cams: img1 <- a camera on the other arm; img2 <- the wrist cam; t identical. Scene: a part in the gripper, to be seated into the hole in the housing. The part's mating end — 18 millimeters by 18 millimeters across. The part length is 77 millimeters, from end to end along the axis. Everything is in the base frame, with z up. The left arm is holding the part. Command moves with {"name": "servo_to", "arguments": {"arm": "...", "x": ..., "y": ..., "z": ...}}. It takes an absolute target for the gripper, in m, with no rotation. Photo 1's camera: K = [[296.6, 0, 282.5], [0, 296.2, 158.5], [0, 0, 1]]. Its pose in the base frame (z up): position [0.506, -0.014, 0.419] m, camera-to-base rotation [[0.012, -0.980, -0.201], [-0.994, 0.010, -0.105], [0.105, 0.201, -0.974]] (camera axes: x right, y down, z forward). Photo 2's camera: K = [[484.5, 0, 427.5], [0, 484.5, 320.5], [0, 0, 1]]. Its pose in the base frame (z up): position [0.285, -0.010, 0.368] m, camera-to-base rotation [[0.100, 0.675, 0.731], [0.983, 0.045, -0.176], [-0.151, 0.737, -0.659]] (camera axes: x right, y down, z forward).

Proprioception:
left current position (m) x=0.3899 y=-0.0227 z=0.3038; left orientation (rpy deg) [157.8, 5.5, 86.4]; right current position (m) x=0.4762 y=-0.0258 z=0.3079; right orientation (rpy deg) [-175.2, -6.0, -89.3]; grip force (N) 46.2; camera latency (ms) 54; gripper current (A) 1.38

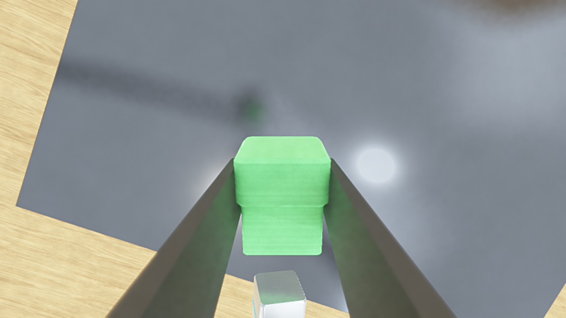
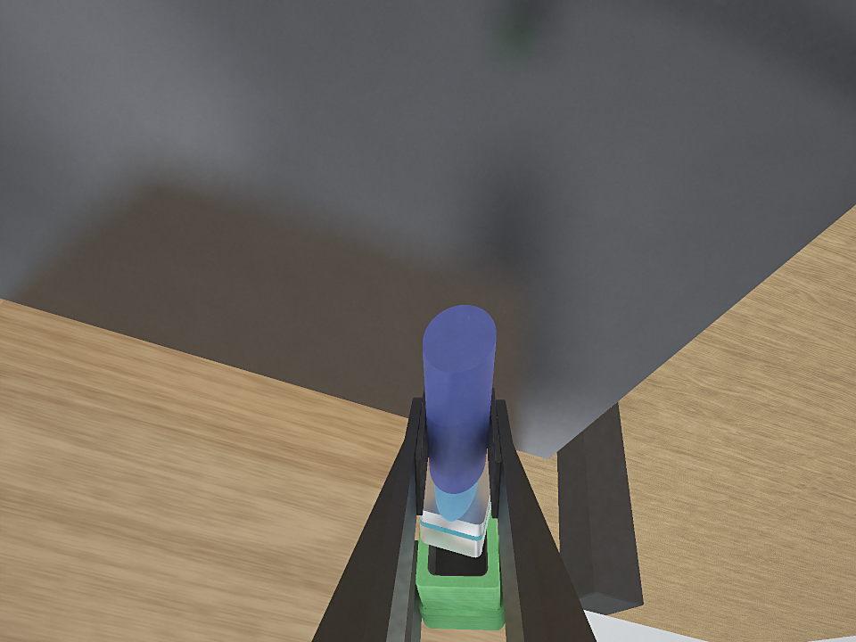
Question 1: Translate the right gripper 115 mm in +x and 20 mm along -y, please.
{"name": "servo_to", "arguments": {"arm": "right", "x": 0.5912, "y": -0.0458, "z": 0.3079}}
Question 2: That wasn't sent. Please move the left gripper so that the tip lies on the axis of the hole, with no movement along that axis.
{"name": "servo_to", "arguments": {"arm": "left", "x": 0.3902, "y": -0.0242, "z": 0.3011}}
